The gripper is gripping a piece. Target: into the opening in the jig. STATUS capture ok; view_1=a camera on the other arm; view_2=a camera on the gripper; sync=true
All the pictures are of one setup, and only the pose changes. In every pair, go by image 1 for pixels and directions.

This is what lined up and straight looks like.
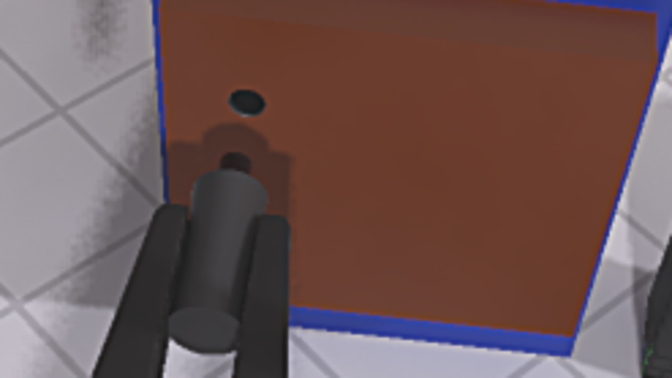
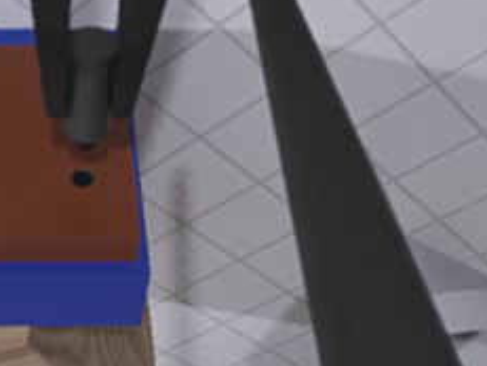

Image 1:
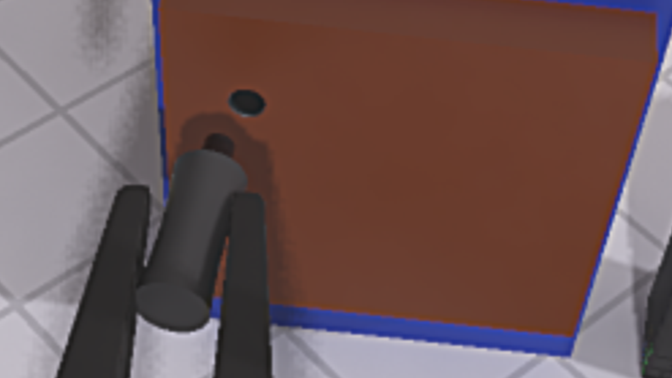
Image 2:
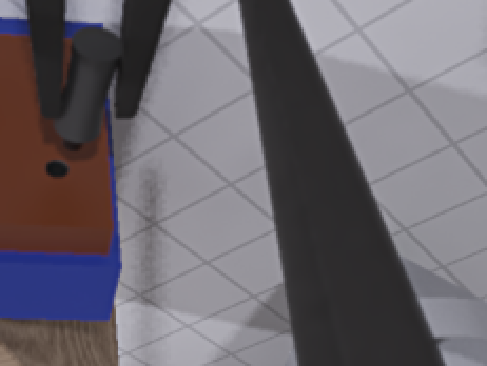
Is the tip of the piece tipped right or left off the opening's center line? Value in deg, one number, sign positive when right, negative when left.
4.4
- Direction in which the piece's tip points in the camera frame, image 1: [0.17, -0.82, 0.55]

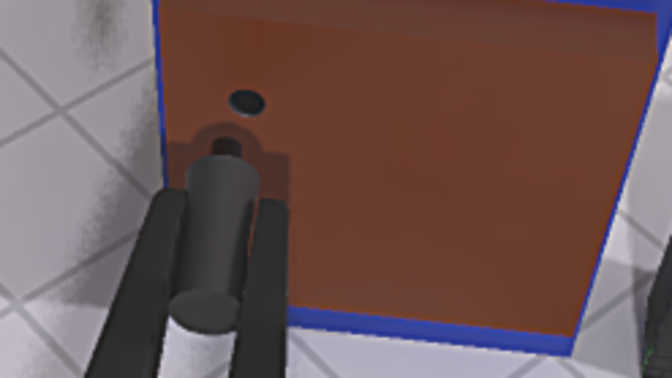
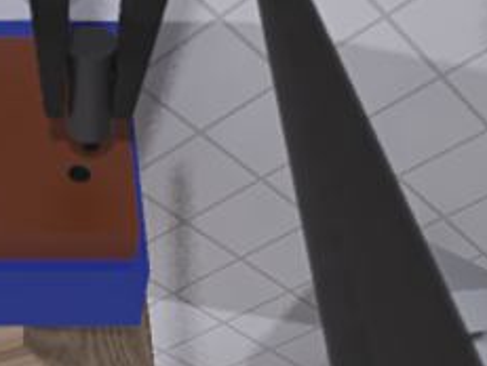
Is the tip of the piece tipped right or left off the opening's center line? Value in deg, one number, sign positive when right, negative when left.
-2.8
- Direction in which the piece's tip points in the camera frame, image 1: [0.05, -0.84, 0.54]

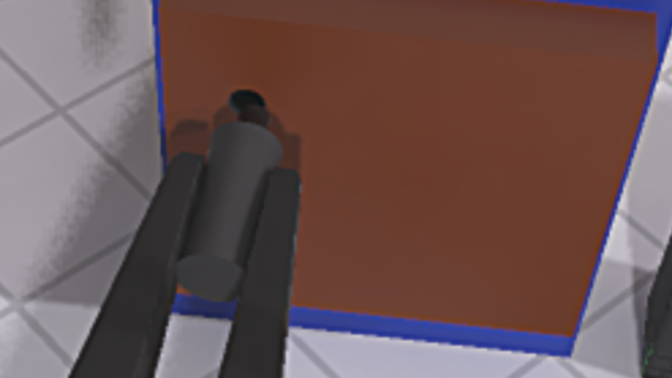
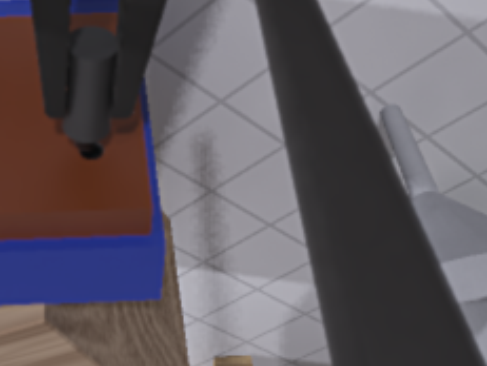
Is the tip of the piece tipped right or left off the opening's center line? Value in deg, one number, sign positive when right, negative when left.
3.5
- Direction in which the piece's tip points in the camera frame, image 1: [0.16, -0.84, 0.52]

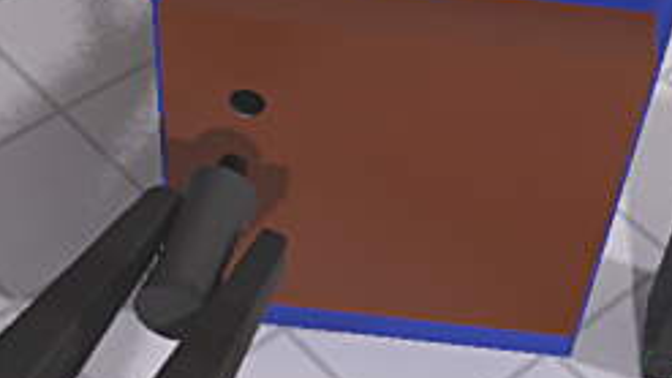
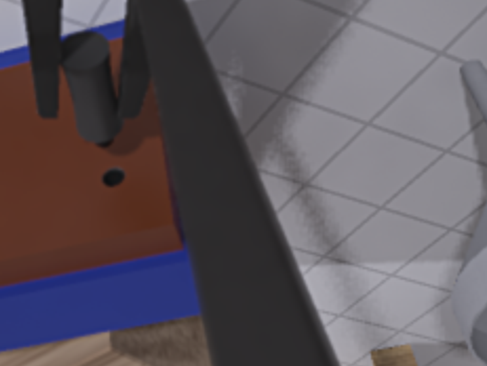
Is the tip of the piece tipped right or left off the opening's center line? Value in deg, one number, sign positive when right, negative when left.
8.9
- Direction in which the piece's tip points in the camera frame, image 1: [0.23, -0.76, 0.61]

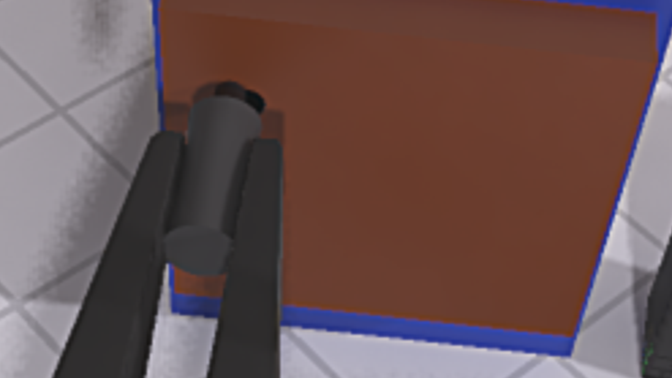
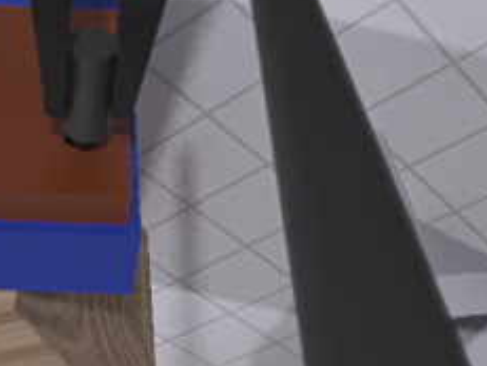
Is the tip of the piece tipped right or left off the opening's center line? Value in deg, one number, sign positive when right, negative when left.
0.0
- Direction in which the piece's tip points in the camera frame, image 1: [0.10, -0.83, 0.55]
